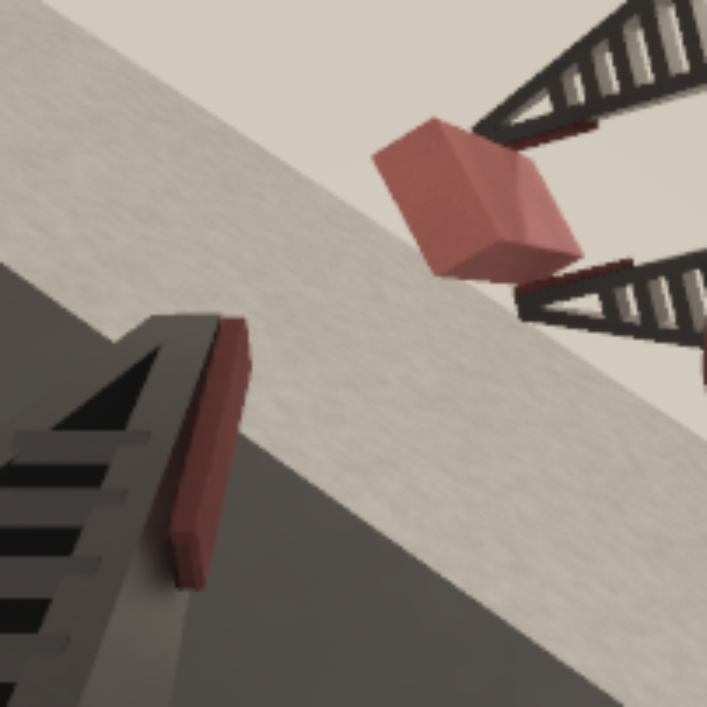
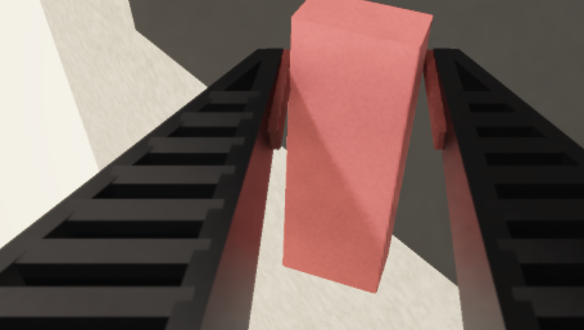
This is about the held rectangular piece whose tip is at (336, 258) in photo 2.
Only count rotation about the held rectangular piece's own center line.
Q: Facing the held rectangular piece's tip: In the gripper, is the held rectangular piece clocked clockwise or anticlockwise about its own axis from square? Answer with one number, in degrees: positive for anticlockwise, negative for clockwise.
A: 16

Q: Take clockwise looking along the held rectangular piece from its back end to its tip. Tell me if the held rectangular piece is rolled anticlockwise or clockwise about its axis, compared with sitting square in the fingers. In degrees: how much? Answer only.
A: clockwise, 16°

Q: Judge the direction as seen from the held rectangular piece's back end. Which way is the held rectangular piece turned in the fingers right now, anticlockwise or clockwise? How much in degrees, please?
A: clockwise, 16°

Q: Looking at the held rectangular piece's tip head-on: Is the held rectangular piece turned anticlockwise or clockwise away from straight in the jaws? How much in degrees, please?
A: anticlockwise, 16°
